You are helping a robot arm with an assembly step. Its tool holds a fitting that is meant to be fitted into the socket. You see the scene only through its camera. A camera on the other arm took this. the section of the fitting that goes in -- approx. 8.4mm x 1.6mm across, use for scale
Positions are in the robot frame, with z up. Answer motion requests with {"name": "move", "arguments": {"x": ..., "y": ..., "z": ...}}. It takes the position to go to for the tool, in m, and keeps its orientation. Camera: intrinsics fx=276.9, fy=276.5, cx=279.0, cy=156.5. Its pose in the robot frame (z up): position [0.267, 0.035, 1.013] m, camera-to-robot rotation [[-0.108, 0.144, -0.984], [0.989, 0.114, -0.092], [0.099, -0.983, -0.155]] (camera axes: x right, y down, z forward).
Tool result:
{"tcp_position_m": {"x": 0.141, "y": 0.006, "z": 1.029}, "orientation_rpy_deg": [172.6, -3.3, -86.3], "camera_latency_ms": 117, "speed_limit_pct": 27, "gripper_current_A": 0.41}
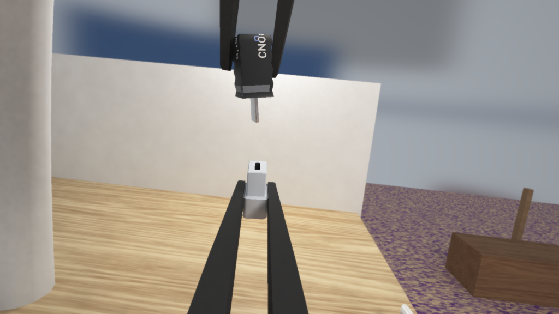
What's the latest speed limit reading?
27%
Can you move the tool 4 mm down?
{"name": "move", "arguments": {"x": 0.141, "y": 0.006, "z": 1.025}}
